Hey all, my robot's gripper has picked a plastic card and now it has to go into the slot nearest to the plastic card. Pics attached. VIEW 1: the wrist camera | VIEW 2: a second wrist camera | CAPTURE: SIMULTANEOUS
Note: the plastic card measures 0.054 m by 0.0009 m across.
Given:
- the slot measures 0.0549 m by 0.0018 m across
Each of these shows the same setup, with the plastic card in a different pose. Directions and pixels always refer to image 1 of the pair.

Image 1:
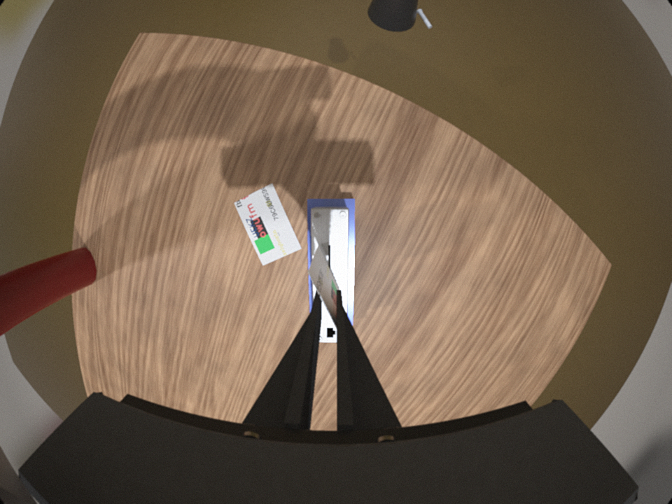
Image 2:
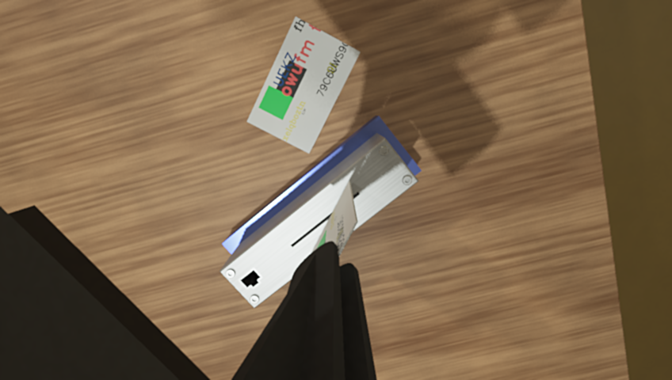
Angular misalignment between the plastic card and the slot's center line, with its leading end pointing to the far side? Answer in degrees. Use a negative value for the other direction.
0

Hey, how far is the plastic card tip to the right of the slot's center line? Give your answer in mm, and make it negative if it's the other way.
+0.6

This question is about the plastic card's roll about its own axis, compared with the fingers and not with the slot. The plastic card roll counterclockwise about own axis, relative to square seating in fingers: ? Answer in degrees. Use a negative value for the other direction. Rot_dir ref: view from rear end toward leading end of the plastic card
+24

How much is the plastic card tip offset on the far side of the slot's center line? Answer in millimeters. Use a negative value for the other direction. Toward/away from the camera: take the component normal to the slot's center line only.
-3.4

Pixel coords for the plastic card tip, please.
(330, 271)

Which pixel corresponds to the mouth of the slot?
(329, 274)

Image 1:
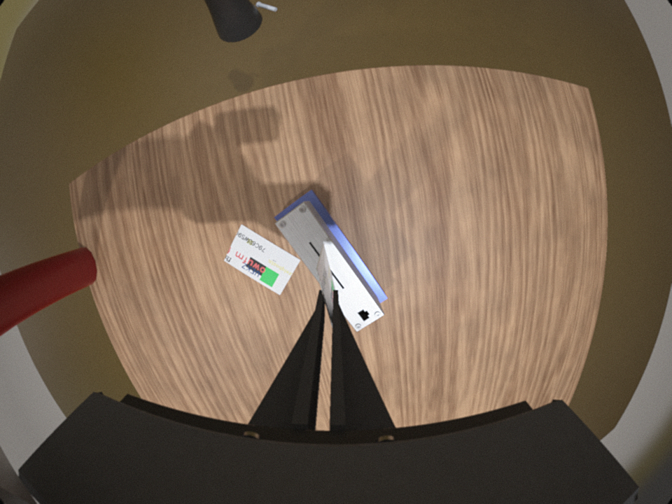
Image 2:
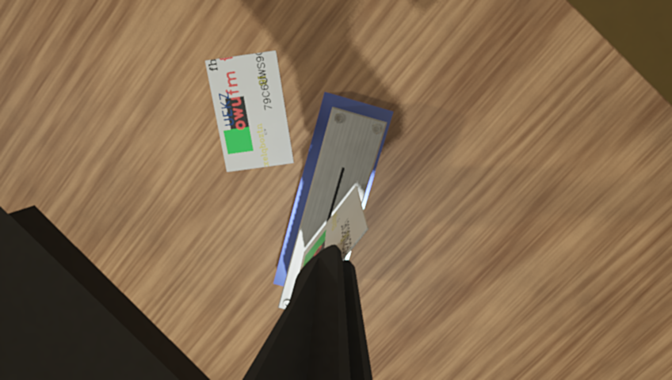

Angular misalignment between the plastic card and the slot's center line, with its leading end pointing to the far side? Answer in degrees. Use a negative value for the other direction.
0

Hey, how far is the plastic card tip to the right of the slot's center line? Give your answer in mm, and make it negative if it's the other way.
+4.0

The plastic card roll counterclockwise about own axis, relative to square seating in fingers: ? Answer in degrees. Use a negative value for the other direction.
+14

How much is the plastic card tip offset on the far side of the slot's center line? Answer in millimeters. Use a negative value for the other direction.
+3.9

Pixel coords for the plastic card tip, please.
(330, 271)

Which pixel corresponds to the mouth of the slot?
(326, 265)

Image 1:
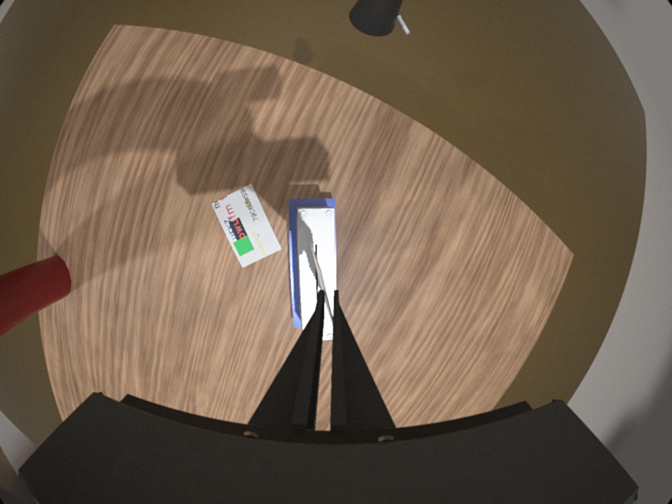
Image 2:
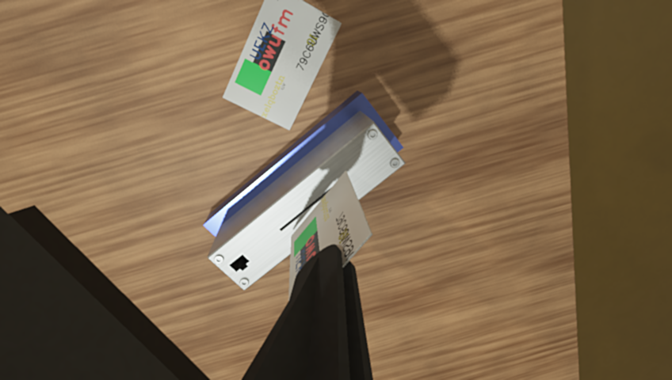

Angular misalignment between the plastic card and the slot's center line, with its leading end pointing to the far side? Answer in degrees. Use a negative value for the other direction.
-1

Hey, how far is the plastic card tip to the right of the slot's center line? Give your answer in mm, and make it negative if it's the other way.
+1.2

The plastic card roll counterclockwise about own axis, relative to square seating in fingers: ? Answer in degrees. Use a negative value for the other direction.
+12

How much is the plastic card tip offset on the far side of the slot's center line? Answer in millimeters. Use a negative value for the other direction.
-3.2

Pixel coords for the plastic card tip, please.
(317, 270)

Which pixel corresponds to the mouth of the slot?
(316, 272)
